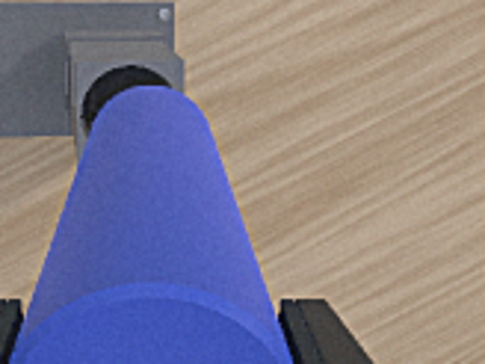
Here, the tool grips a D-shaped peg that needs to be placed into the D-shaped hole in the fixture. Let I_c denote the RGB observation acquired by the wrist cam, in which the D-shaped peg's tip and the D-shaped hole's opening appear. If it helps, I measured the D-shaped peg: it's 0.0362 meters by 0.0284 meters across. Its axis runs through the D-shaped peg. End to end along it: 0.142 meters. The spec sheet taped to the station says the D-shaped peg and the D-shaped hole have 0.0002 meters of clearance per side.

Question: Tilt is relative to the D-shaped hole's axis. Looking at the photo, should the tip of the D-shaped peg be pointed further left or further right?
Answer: It should be pointed further left.
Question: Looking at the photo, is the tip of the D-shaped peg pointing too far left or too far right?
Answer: It's pointing too far right.
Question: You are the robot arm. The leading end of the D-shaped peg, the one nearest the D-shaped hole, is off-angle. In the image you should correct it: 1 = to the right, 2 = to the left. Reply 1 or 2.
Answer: 2
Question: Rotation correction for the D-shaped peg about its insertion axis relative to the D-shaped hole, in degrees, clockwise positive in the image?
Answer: -26
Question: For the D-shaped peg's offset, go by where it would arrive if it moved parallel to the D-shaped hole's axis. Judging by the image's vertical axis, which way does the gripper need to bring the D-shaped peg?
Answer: Down
